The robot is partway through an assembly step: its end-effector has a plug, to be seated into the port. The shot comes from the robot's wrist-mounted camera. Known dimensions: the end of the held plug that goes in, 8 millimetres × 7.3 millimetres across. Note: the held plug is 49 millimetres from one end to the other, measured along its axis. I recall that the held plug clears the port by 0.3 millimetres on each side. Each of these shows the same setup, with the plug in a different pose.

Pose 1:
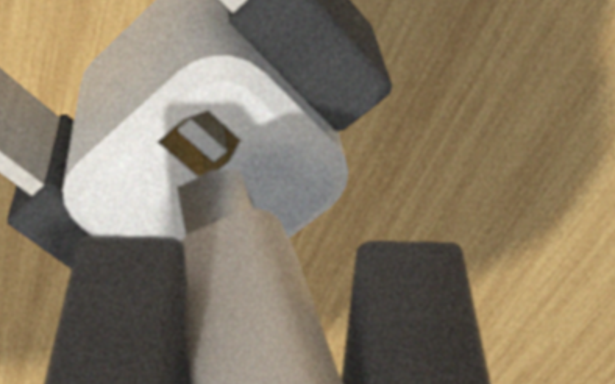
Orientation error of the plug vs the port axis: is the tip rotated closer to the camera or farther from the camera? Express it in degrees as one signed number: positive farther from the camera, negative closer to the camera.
+4
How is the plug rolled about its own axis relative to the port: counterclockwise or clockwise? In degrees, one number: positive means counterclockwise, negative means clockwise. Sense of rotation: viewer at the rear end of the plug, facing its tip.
-20
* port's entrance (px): (202, 144)
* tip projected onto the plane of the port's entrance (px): (216, 141)

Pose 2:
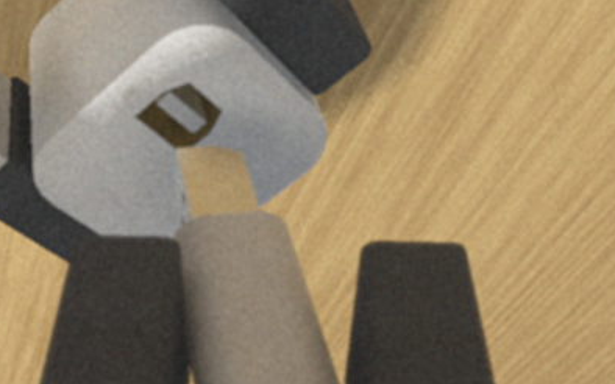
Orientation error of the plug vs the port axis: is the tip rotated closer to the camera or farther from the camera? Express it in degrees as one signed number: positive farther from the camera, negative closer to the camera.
-2
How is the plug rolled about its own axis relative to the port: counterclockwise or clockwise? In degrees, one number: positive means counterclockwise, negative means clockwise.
-44
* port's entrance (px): (182, 116)
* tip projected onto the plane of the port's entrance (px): (193, 111)

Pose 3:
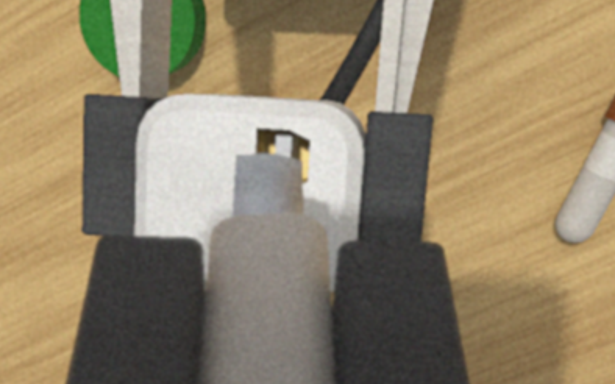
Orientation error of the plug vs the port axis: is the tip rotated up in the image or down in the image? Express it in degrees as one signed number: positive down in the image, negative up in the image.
-32
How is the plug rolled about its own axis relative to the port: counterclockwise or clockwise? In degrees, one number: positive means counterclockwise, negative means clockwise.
+4
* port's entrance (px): (281, 159)
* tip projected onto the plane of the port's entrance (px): (293, 163)

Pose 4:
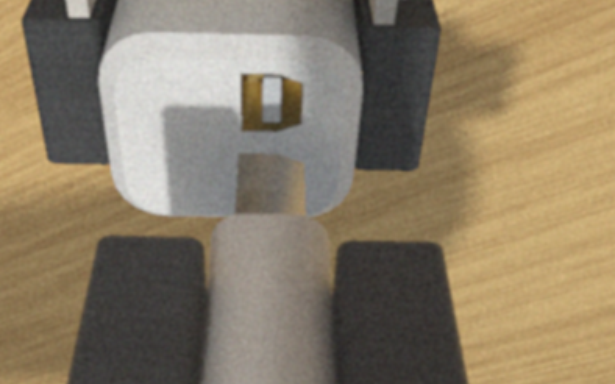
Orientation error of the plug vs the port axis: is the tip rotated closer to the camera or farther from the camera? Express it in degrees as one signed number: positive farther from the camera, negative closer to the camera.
0
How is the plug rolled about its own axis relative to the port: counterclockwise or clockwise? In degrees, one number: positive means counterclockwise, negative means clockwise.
0
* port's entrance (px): (271, 103)
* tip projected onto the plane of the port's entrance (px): (271, 103)

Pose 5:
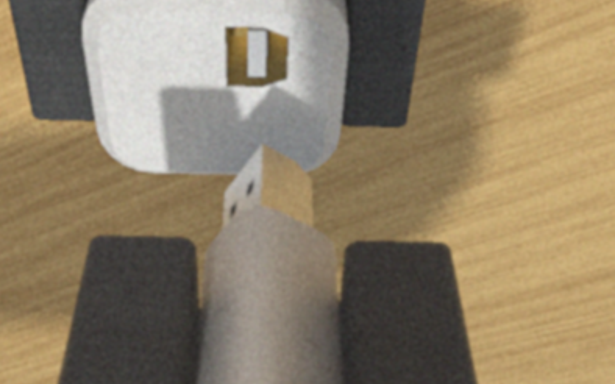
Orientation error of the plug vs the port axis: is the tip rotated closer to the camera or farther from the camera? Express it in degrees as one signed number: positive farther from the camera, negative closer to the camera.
+2
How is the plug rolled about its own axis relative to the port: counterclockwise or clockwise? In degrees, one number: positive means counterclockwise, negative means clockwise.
-31
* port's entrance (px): (256, 58)
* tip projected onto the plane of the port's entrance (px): (272, 84)

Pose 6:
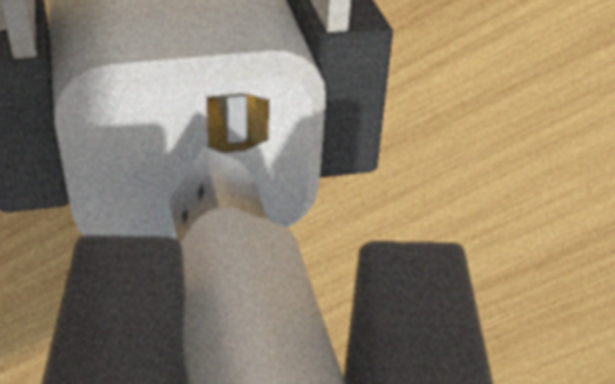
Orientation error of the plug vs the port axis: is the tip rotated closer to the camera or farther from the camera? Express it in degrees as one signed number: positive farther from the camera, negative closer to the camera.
0
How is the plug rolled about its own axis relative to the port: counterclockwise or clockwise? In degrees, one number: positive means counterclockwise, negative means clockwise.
-32
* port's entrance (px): (238, 123)
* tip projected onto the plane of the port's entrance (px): (199, 126)
